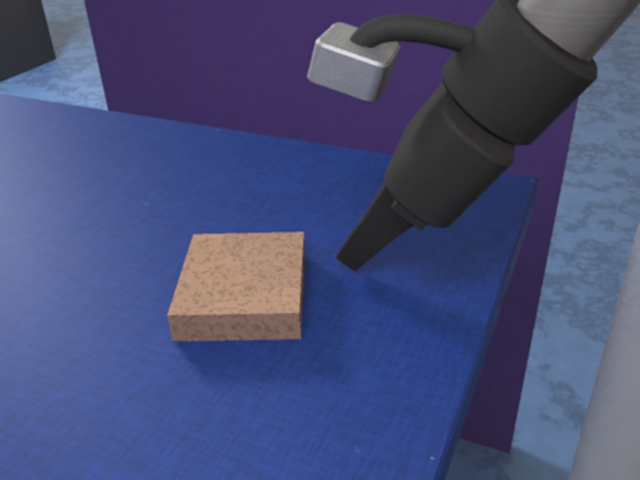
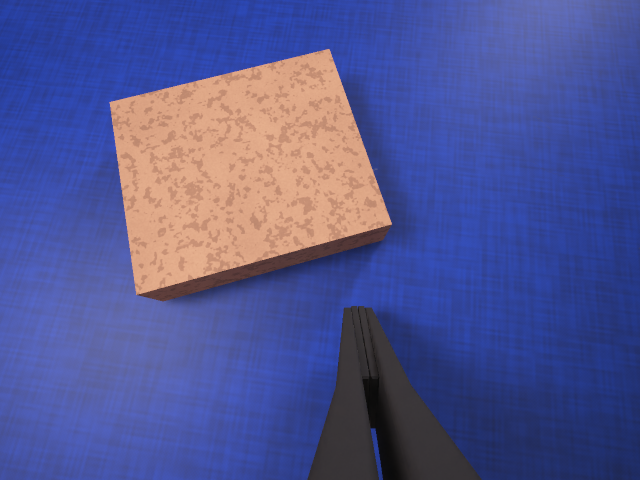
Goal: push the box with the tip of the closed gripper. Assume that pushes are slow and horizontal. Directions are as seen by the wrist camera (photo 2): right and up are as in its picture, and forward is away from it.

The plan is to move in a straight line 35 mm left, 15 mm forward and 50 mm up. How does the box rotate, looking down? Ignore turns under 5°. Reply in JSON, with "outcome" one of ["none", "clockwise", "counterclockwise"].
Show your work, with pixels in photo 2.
The push goes from (357, 326) to (264, 191).
In photo 2, it goes mostly up.
The center of mass is at (248, 172).
The push's line passes through the center of mass.
Pushing up, through the center of mass, slides it with almost no turn.
Answer: {"outcome": "none"}
